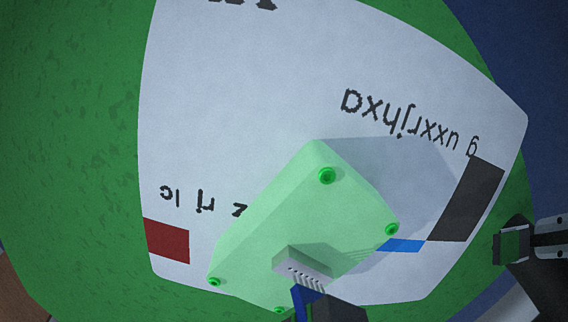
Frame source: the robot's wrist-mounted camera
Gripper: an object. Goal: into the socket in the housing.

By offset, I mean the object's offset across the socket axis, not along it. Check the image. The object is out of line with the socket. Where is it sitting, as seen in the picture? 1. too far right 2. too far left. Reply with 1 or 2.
1

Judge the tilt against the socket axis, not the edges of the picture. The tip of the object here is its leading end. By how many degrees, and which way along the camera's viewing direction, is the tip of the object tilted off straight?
7° away from the camera

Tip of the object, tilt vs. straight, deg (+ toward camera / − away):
-7°

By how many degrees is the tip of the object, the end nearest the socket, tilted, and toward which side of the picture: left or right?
8° to the left
